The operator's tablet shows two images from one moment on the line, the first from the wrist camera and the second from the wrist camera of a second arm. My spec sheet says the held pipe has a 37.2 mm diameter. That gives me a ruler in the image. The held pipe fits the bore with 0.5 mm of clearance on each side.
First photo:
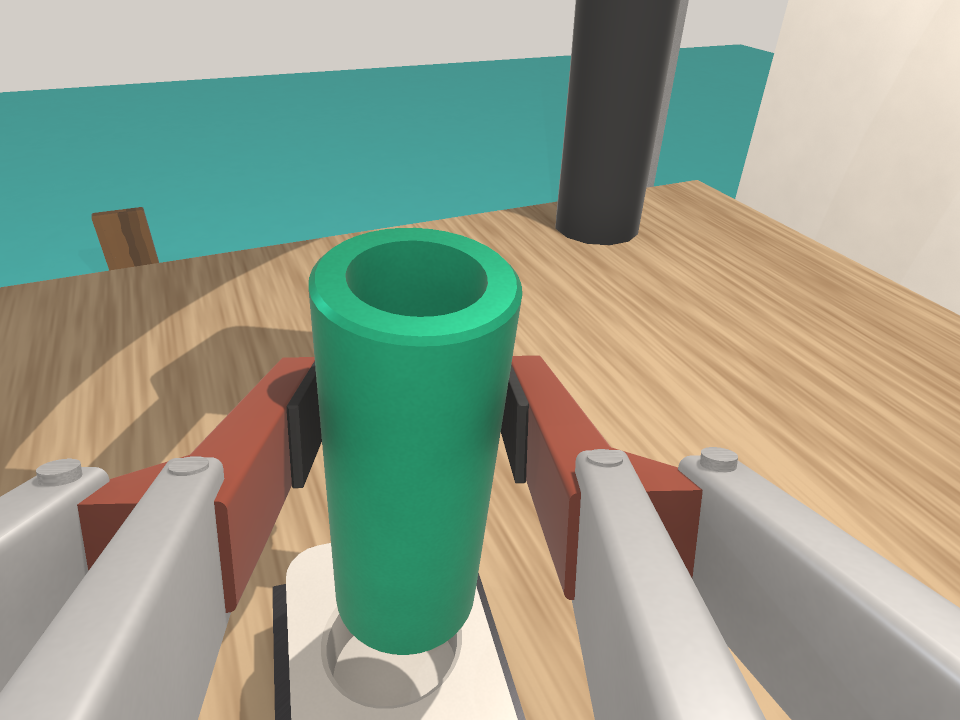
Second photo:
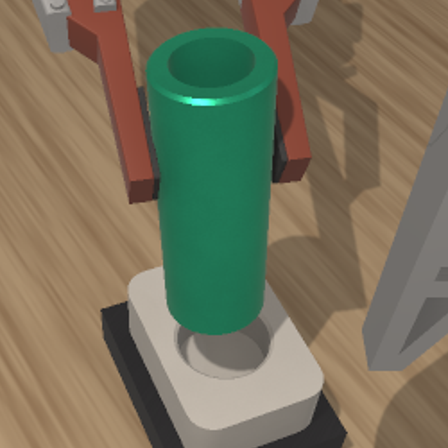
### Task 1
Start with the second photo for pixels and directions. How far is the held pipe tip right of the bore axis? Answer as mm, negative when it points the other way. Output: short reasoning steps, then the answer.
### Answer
Tip at (215, 297), bore at (223, 337)
Gap along the axis ≈ 25.4 mm
Pushed straight in, it lands at (211, 336)
Its miss has a component of 12.7 px left
Scale that way ≈ 2.46 px/mm
Offset = 12.7 / 2.46 = 5.2 mm
Final answer: -5.2
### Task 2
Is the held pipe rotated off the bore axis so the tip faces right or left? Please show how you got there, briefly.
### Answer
Tip at (215, 297)
50 mm back along its center line: (213, 195)
If it were straight, that would be at (224, 200)
The difference has a component of 11.7 px left
At about 3.05 px/mm, that's 11.7 / 3.05 = 3.8 mm
Its back end leans asin(3.8 / 50) = 4° that way, so its tip points right
Final answer: right
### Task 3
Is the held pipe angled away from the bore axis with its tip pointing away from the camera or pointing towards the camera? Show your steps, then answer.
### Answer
If it were straight, the held pipe would be seen about 39° from end-on
It's seen about 42° from end-on
Its back end leans 42 - 39 = 3° away from the camera, so its tip points towards the camera
Final answer: towards
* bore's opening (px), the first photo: (392, 637)
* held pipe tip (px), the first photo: (406, 587)
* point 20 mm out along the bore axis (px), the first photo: (388, 596)
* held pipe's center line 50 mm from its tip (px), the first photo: (410, 462)
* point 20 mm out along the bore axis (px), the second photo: (227, 306)
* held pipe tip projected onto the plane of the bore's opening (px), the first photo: (409, 640)
